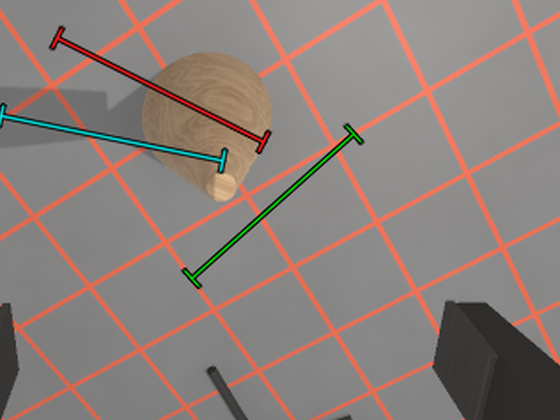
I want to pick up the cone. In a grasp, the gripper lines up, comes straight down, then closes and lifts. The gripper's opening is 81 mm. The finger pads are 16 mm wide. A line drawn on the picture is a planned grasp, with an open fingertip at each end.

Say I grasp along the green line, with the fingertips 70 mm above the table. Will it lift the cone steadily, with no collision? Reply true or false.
false
